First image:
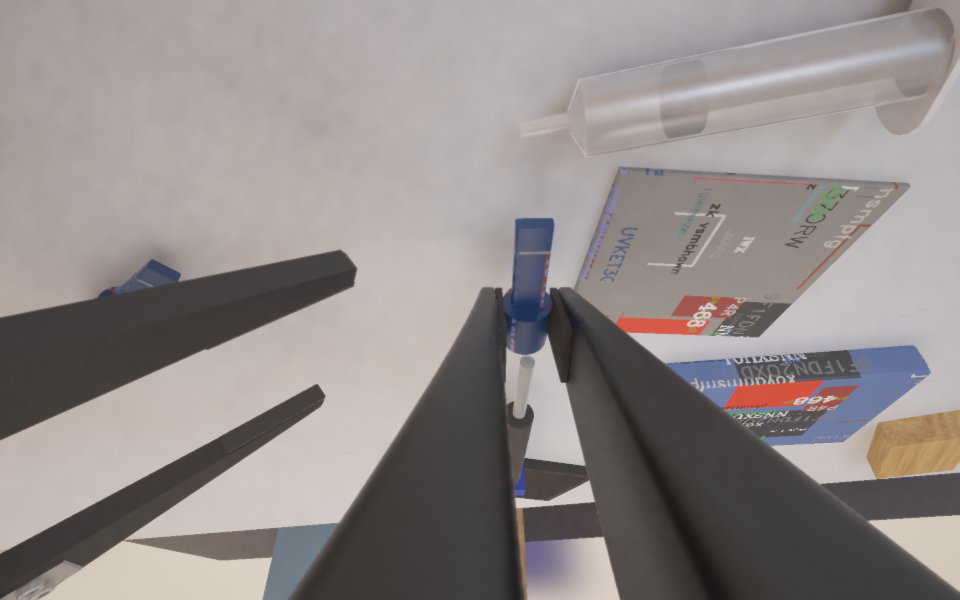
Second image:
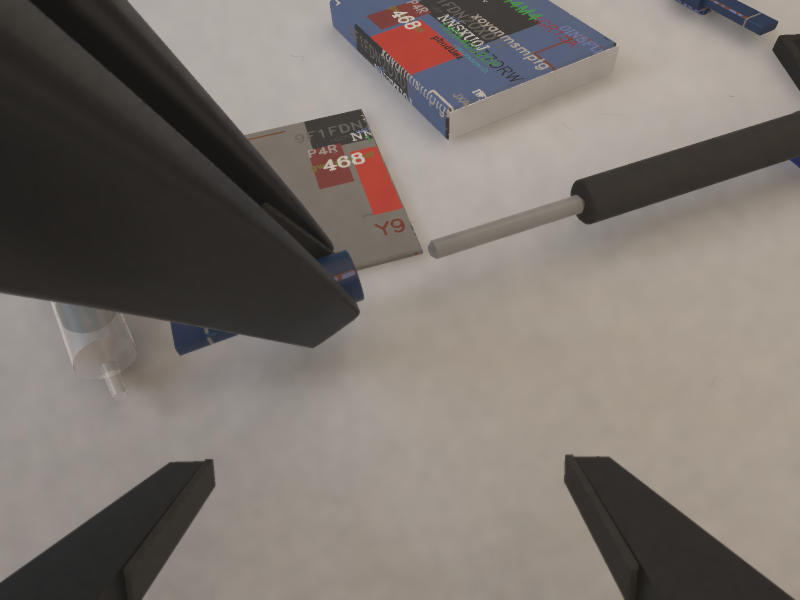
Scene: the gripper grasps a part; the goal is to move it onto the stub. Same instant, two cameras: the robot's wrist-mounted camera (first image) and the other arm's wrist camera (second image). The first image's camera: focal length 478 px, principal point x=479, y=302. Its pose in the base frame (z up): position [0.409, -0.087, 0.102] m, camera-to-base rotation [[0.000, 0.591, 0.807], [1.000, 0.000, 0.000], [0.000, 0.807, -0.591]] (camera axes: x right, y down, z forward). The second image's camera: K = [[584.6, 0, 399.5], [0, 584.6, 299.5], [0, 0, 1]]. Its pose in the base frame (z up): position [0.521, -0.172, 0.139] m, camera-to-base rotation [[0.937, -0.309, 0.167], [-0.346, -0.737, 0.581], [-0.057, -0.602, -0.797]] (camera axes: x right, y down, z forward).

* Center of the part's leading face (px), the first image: x=523, y=336
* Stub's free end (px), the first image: x=527, y=360
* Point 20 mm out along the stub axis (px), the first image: x=532, y=329
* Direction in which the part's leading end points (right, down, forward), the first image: [0.02, 0.61, 0.79]
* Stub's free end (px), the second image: x=429, y=251
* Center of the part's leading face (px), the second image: x=355, y=274
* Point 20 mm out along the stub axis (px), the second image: x=361, y=272
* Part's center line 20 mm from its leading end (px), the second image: x=282, y=300
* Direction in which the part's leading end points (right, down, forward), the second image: [0.93, -0.34, 0.15]
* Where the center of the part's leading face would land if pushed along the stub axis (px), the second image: x=434, y=249
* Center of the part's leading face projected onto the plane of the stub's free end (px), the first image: x=519, y=370
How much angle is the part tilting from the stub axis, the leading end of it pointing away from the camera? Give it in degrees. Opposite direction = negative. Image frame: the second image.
-1
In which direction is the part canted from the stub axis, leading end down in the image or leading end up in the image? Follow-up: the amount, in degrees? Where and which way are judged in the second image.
2° up
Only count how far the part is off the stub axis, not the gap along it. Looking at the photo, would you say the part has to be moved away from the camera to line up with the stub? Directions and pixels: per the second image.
Yes
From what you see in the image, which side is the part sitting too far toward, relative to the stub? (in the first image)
The left
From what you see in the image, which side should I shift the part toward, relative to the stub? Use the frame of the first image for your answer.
The right
